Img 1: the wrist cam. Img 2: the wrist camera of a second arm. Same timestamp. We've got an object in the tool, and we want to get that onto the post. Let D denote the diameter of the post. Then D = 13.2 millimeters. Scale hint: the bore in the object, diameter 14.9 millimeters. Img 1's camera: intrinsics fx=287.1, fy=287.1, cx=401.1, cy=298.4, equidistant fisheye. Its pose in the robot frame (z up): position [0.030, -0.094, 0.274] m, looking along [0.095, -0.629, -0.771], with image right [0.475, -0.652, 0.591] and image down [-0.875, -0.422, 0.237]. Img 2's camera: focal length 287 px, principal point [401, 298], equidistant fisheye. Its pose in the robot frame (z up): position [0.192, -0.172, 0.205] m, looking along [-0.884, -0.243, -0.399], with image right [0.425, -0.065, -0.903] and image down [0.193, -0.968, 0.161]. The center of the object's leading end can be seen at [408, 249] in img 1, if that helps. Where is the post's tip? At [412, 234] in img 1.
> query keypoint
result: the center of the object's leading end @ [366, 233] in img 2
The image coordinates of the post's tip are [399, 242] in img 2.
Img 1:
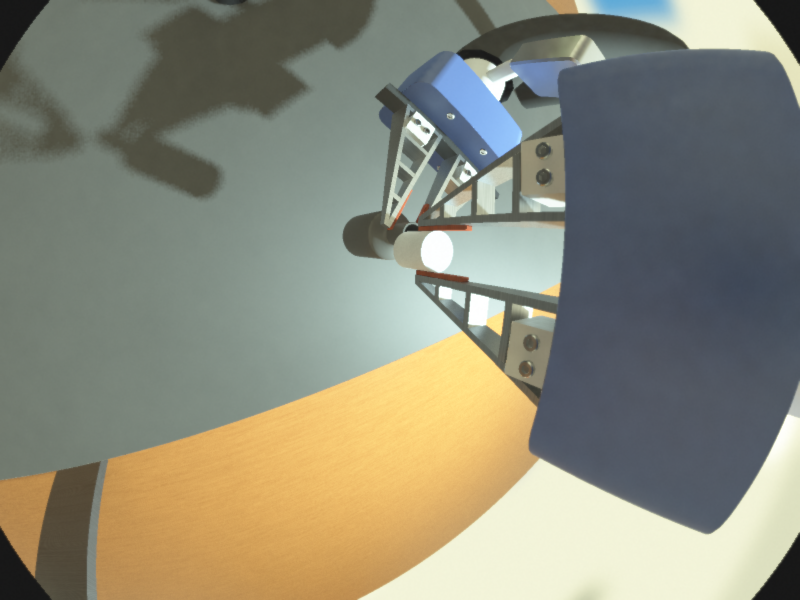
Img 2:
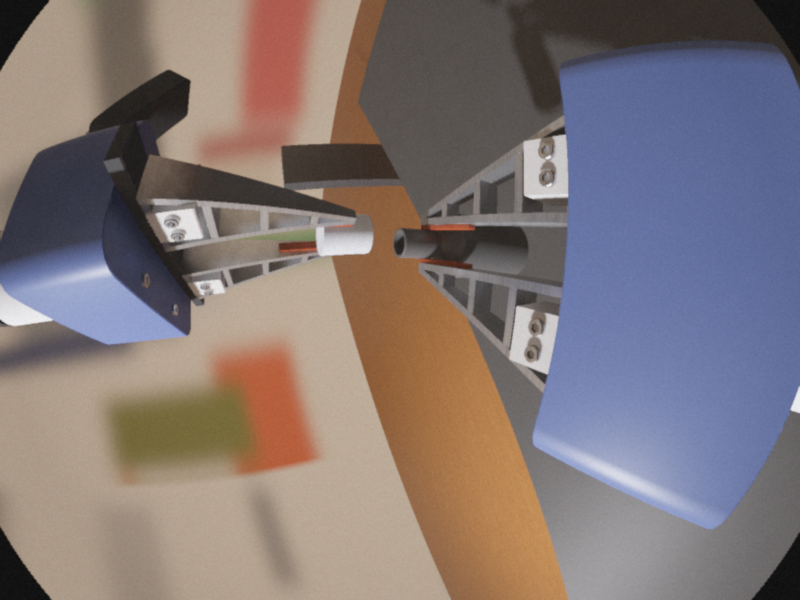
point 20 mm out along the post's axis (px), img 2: [354, 241]
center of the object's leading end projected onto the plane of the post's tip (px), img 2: [388, 234]
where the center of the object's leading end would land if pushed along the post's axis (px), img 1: [397, 249]
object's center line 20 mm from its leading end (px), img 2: [323, 234]
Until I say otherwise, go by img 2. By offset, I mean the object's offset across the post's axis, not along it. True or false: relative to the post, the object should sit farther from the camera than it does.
False
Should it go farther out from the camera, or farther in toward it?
Farther in toward the camera, 12.2 mm.
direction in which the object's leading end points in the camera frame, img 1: [-0.56, -0.17, 0.81]
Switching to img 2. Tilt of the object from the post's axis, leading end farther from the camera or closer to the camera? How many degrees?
farther, 2°
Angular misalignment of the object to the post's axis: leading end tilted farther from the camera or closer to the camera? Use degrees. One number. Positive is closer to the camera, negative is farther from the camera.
-2
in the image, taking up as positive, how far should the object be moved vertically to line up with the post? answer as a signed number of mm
-3.6 mm
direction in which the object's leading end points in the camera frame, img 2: [0.89, -0.10, 0.45]
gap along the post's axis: 10.9 mm
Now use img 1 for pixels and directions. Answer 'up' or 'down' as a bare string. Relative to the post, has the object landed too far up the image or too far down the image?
down
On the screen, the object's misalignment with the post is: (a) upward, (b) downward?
(b) downward
